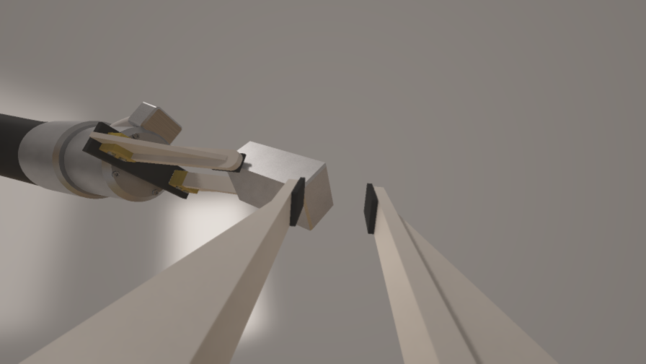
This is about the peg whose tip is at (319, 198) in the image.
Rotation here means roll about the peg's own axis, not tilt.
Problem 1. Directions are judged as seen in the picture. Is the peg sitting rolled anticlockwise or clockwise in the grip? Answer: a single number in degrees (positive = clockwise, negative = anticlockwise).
28
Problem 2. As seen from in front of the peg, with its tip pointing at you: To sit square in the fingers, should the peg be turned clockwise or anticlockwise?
anticlockwise
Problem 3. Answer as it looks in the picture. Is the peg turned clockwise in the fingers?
yes
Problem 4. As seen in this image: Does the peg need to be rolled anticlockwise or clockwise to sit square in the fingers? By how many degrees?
anticlockwise, 28°
